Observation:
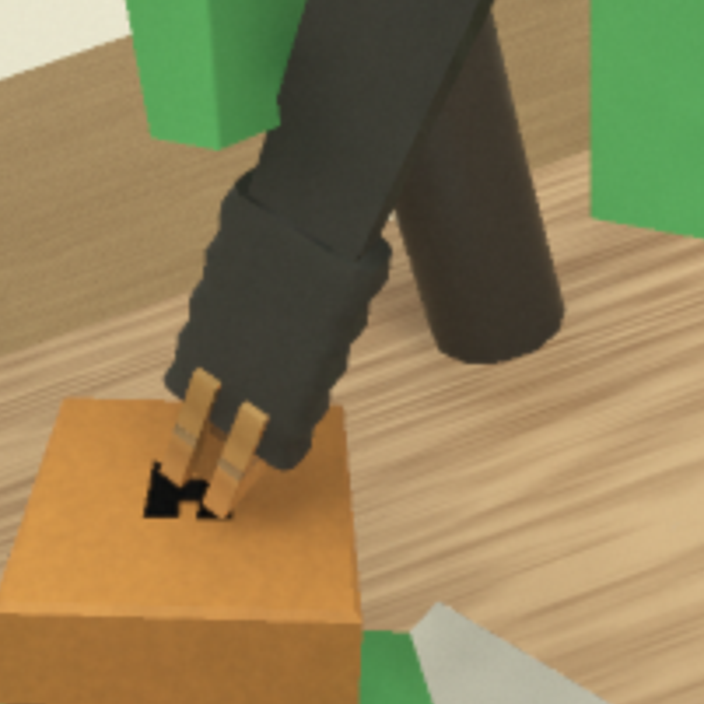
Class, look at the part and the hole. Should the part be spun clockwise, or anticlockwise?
anticlockwise

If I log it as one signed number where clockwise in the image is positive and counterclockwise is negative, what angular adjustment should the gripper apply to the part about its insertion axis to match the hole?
-29.3°

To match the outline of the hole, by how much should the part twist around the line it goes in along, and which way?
Anticlockwise, 29.3°.

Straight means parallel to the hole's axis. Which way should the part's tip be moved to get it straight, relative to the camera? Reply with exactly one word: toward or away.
toward

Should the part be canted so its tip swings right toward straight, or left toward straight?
Right

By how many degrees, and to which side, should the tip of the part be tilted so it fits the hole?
14.0° to the right

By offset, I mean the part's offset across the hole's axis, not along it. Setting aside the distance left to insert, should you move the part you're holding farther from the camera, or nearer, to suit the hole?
Farther

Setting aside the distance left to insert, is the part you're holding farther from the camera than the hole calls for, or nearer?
Nearer

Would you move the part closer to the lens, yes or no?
No

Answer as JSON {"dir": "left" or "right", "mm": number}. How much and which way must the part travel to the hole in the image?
{"dir": "left", "mm": 1}

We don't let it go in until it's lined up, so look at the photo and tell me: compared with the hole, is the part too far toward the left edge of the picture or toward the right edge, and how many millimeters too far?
Toward the right edge, 1 mm

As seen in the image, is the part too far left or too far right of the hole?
Too far right
